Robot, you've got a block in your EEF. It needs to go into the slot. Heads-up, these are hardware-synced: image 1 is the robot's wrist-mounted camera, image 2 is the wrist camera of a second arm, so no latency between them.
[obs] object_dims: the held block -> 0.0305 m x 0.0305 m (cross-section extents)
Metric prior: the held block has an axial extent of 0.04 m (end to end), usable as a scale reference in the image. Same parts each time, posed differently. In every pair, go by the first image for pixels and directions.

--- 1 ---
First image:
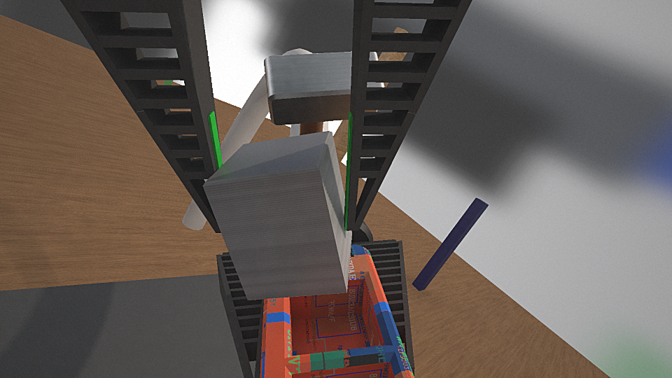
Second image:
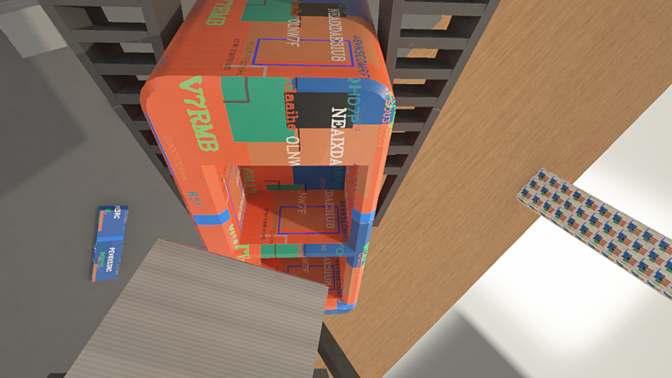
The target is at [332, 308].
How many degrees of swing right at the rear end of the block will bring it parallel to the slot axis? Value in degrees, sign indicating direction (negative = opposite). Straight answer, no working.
11.4
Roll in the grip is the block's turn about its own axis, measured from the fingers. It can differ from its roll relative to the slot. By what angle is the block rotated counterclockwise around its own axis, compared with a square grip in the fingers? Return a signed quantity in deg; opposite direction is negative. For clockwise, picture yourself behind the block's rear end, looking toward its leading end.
-8.9
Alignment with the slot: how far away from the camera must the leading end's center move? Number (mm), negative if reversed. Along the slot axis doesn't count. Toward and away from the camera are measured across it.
0.5
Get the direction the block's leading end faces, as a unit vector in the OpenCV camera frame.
[0.18, 0.89, 0.43]

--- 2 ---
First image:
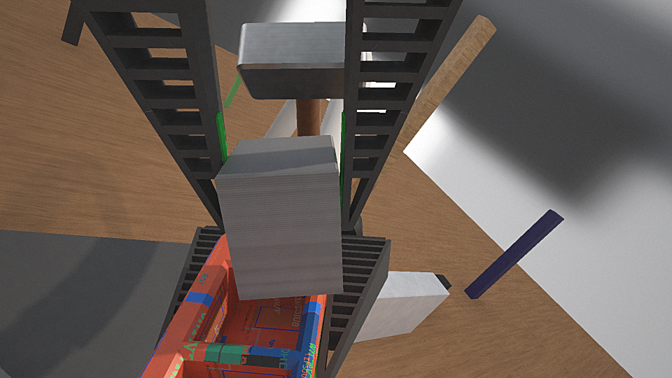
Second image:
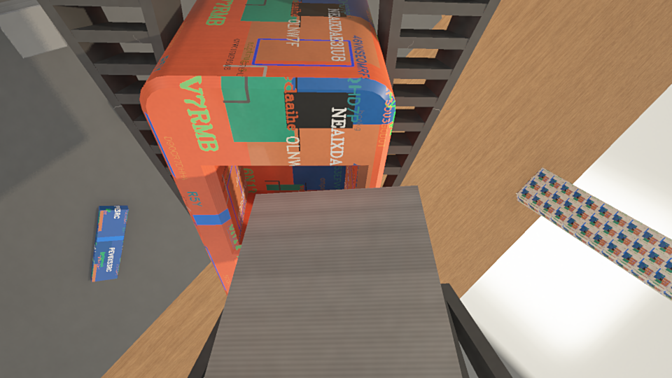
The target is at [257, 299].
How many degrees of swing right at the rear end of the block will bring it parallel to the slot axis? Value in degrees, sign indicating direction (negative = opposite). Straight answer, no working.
2.2
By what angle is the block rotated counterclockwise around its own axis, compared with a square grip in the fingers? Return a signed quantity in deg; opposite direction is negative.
-0.2
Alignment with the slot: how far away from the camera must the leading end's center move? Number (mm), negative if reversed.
-2.2
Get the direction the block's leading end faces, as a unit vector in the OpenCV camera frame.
[0.04, 0.90, 0.43]

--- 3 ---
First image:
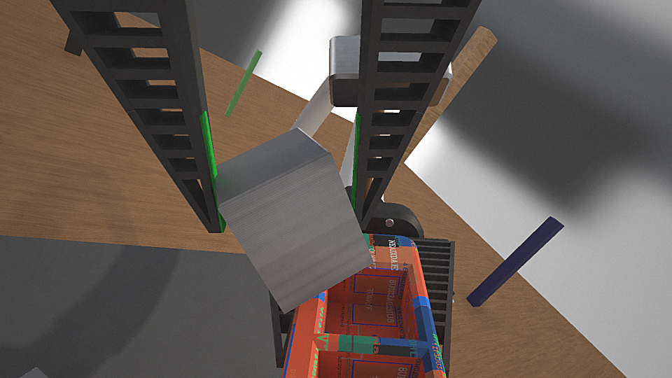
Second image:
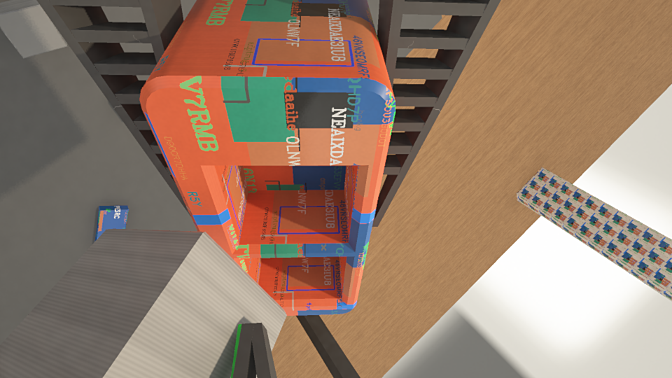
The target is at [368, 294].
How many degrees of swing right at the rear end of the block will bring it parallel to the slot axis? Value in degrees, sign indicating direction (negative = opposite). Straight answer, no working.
20.7
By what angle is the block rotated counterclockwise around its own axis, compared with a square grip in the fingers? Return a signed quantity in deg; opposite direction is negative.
18.5
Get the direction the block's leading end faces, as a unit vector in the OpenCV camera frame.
[0.33, 0.81, 0.48]

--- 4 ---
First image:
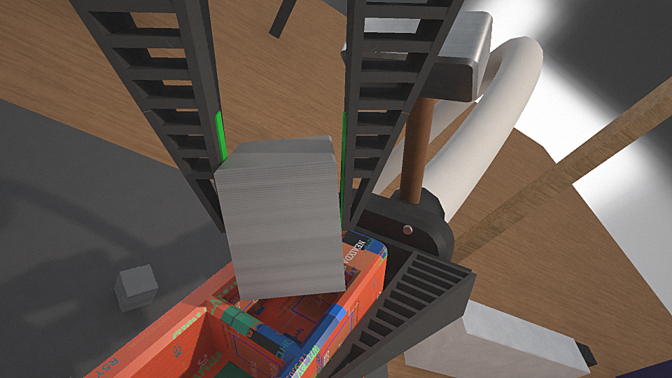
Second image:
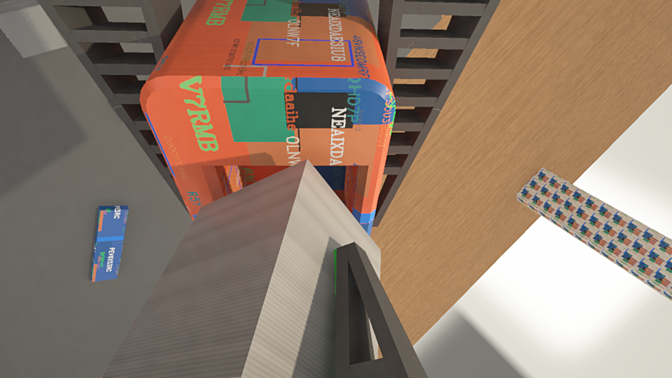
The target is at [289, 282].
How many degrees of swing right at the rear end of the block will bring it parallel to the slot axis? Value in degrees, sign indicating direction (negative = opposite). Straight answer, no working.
3.9
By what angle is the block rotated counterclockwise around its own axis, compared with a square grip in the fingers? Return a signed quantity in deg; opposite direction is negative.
-0.4
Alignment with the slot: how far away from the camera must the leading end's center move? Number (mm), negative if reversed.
-1.4
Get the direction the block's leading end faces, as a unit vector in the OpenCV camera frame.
[0.07, 0.93, 0.37]

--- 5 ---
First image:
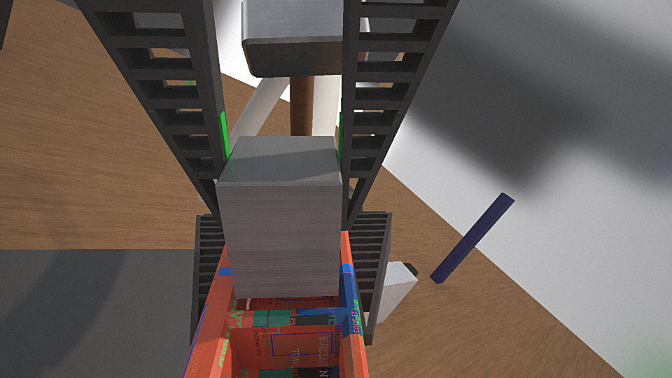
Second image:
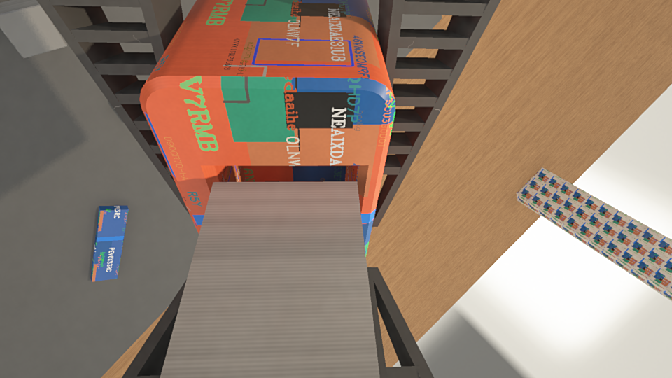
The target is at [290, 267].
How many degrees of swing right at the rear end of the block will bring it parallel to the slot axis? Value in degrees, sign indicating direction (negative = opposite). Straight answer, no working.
0.0
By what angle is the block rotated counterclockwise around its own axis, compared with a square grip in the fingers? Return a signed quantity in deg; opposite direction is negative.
0.0
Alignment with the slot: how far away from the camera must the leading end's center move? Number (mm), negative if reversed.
0.0
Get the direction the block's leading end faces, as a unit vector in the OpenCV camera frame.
[-0.03, 0.86, 0.52]

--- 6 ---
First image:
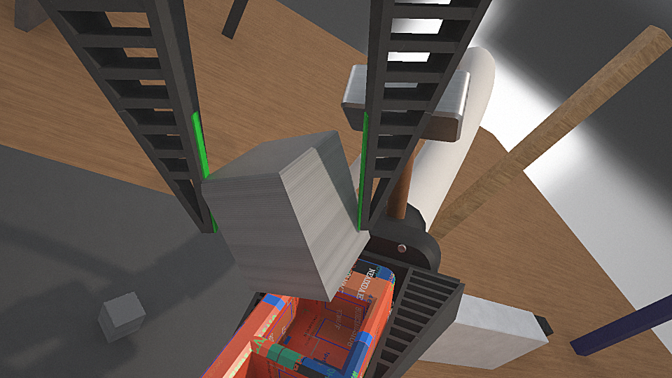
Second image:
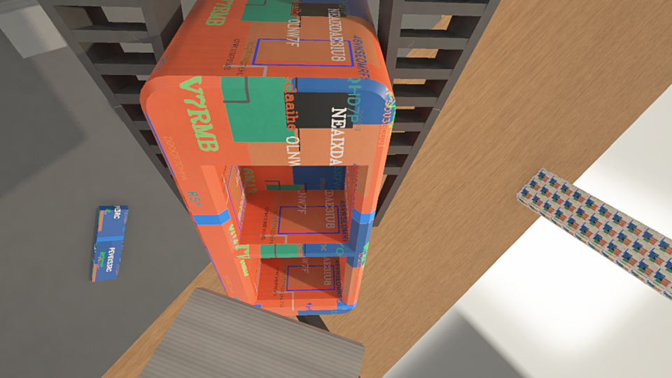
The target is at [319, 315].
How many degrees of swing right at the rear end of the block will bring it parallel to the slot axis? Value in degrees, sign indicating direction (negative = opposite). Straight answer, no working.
17.6
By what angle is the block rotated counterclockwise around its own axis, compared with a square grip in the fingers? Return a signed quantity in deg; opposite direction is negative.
-31.2
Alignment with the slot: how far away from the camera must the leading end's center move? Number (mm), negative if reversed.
2.6
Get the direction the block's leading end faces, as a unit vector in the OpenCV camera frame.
[0.29, 0.88, 0.38]
